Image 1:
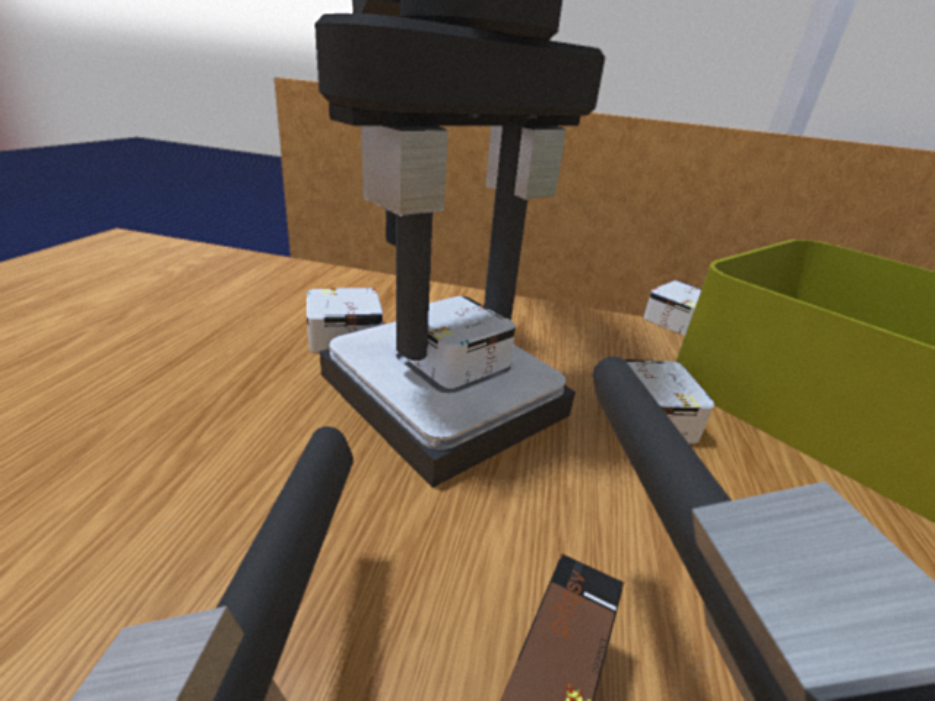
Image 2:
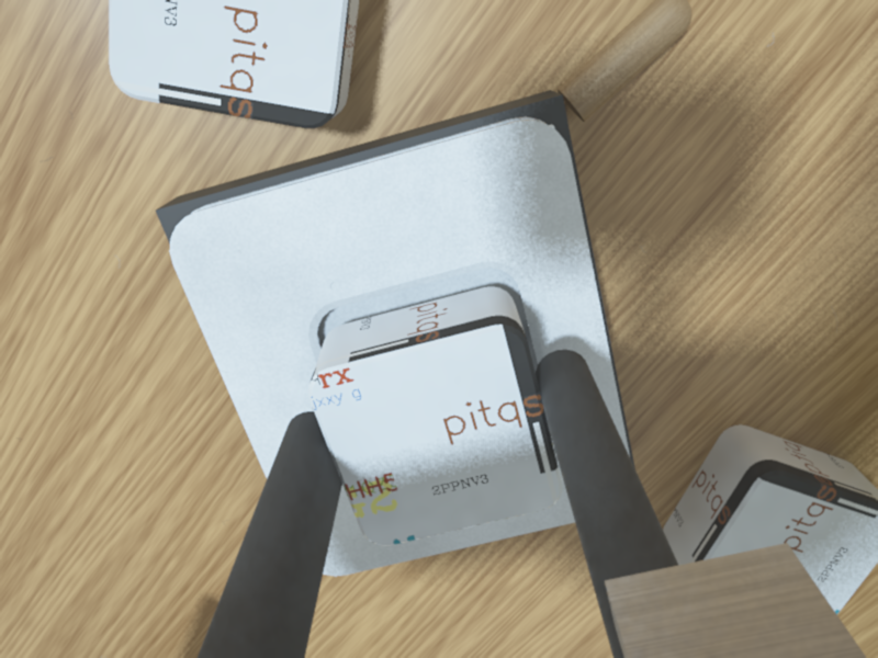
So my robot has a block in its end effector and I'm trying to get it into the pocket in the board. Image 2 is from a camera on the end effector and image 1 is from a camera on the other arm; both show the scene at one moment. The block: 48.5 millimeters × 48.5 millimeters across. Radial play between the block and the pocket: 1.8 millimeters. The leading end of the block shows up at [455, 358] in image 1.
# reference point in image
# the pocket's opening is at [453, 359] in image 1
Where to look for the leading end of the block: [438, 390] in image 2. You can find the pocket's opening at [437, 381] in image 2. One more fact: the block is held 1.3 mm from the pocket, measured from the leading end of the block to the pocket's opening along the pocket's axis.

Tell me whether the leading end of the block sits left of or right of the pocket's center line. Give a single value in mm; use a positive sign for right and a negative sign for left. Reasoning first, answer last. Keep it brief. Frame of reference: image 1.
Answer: Leading end at [455, 358], pocket at [453, 359]
Gap along the axis ≈ 1.3 mm
Pushed straight in, it lands at [454, 360]
Its miss has a component of 1.7 px right
Scale that way ≈ 1.73 px/mm
Offset = 1.7 / 1.73 = 1.0 mm
Answer: 1.0

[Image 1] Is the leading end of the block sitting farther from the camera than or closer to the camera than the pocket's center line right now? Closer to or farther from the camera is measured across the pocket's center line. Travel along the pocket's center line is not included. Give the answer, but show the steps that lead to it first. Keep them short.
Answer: Image 1: leading end at [455, 358], pocket at [453, 359]
Image 2: leading end at [438, 390], pocket at [437, 381]
Let g be the gap along the axis, d the offset away from image 1's camera, and s the offset to the right in image 1
s ≈ 1.0 mm
In image 1 it looks 0.4 mm out along the axis: 0.86 g + 0.51 d = 0.4
In image 2 it looks 2.2 mm out along the axis: 0.45 g - 0.79 d + 0.42 s = 2.2
Solving: g = 1.3 mm, d = -1.5 mm
Answer: Closer

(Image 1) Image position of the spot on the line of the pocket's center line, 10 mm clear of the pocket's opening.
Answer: [454, 344]

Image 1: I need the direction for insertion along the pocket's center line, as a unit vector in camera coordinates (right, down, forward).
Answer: [-0.09, 0.86, 0.50]

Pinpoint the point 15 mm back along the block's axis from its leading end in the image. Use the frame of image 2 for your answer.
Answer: [439, 419]

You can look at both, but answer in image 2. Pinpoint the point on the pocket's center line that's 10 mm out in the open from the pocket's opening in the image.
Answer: [437, 400]

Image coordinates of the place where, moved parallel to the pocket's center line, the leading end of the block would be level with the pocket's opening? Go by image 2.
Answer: [438, 387]
